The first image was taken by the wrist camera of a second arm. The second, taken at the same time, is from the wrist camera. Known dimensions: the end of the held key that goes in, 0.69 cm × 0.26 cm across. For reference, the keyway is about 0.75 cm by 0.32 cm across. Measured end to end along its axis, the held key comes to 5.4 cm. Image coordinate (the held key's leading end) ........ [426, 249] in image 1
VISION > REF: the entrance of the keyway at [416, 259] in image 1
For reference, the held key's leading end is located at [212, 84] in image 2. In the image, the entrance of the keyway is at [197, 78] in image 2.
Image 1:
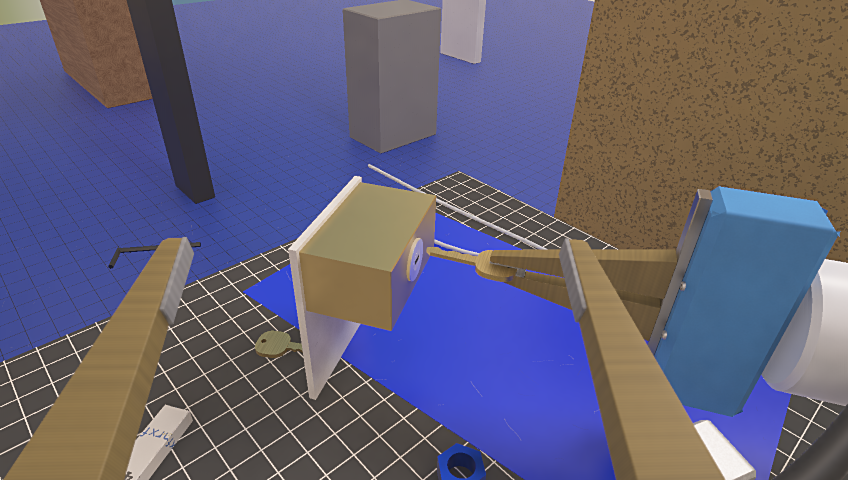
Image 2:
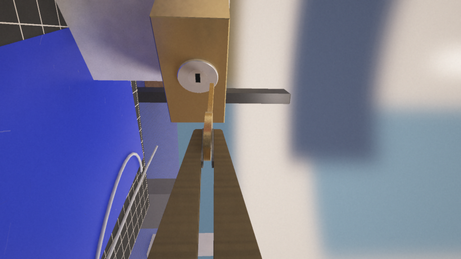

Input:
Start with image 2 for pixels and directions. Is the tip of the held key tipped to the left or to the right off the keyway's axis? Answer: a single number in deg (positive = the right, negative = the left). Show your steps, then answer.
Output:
Tip at [212, 84]
50 mm back along its center line: [207, 148]
If it were straight, that would be at [211, 148]
The difference has a component of 3.9 px to the left
At about 1.95 px/mm, that's 3.9 / 1.95 = 2.0 mm
Its tail end leans asin(2.0 / 50) = 2° that way, so its tip points to the right
Answer: 2

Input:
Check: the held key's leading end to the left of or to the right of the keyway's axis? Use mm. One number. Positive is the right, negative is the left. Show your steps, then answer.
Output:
Tip at [212, 84], keyway at [197, 78]
Gap along the axis ≈ 6.2 mm
Pushed straight in, it lands at [212, 77]
Its miss has a component of 14.3 px to the right
Scale that way ≈ 1.53 px/mm
Offset = 14.3 / 1.53 = 9.3 mm
Answer: 9.3
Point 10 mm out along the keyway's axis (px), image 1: [432, 263]
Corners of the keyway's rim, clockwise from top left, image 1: [418, 254], [418, 258], [414, 265], [415, 261]
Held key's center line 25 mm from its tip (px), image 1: [467, 258]
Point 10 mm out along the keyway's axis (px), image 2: [197, 88]
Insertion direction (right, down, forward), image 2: [-0.03, -0.77, 0.63]
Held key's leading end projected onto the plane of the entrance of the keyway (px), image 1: [416, 247]
